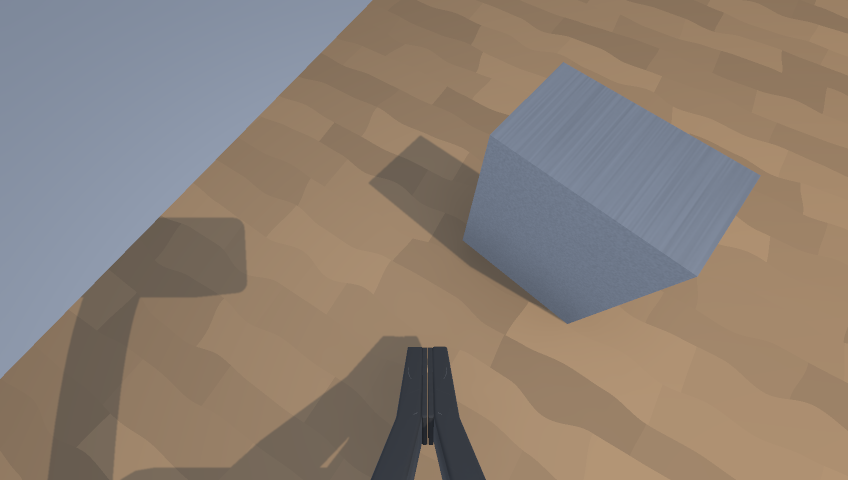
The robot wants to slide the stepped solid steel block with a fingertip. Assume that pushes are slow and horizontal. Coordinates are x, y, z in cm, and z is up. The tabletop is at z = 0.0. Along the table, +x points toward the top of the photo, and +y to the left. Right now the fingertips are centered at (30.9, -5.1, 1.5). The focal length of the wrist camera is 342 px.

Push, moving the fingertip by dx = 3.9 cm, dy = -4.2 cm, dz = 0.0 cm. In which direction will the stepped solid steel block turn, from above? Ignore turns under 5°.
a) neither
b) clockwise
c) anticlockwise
a

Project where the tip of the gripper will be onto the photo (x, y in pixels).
(532, 257)
